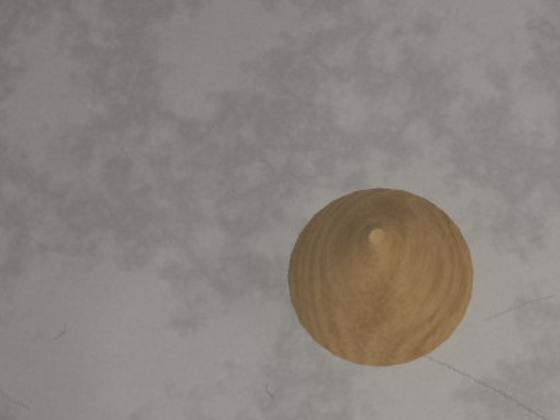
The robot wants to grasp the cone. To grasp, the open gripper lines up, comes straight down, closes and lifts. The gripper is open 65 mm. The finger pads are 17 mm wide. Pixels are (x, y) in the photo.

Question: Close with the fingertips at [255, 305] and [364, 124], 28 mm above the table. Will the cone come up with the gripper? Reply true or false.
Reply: false
